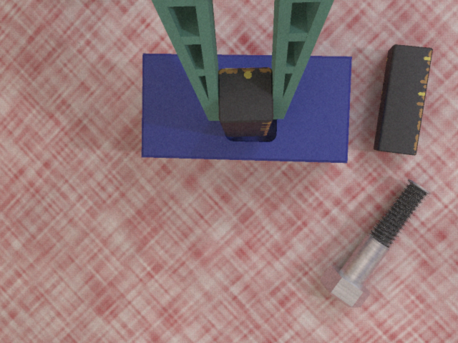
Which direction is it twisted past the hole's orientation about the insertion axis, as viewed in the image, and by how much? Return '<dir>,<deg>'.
counterclockwise,3

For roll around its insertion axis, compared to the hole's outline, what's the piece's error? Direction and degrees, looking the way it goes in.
Counterclockwise 3°

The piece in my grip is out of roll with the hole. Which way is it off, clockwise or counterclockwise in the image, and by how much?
Counterclockwise, by 3°.

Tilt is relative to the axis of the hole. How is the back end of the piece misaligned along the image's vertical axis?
Tilted up

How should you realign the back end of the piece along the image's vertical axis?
Tilt it down

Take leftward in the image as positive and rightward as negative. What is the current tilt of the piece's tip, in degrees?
2°

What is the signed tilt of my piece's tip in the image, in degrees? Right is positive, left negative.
-2°

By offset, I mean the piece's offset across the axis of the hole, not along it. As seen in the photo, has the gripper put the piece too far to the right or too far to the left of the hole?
It has put it too far to the left.
